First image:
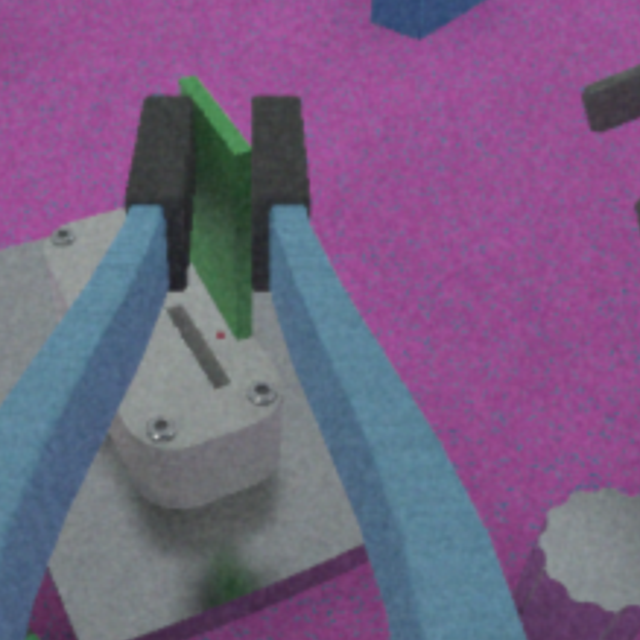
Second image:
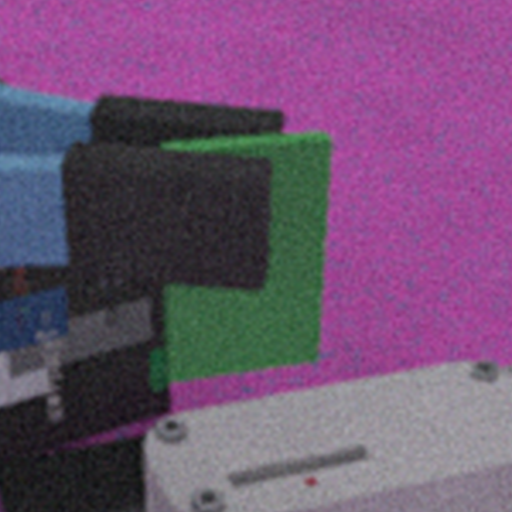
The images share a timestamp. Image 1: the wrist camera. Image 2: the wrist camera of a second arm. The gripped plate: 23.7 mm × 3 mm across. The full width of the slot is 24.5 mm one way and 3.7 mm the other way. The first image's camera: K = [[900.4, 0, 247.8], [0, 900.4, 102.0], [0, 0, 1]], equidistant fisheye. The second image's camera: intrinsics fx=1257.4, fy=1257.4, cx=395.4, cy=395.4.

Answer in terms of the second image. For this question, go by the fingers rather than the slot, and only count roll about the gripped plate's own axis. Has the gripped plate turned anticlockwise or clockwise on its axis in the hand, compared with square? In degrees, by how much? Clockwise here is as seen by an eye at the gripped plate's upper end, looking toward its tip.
anticlockwise, 23°
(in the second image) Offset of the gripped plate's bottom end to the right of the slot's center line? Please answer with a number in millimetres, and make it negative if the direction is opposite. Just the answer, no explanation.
-9.7
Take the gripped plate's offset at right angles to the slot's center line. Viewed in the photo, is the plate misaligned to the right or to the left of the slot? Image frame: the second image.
Left
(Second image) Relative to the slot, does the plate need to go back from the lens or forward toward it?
Back from the lens, 4.2 mm.
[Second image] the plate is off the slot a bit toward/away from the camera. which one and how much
toward, 4.2 mm
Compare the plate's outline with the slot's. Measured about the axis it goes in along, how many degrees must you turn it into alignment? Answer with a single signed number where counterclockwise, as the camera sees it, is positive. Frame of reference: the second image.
+3 degrees
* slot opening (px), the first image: (197, 343)
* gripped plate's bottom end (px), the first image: (218, 295)
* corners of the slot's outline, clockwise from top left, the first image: (165, 308), (182, 303), (232, 381), (214, 388)
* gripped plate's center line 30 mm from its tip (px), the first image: (214, 153)
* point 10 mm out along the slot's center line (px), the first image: (195, 307)
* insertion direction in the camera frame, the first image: [0.00, 0.86, 0.51]
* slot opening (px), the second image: (300, 464)
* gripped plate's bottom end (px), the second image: (243, 367)
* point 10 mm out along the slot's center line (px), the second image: (302, 416)
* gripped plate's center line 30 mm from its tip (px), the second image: (247, 191)
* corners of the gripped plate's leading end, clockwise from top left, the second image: (165, 373), (312, 352), (318, 362), (169, 384)
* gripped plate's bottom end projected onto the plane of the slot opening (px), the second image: (241, 478)
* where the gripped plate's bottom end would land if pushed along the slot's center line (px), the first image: (221, 378)
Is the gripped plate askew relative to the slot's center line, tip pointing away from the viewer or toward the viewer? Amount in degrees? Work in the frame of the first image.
0°
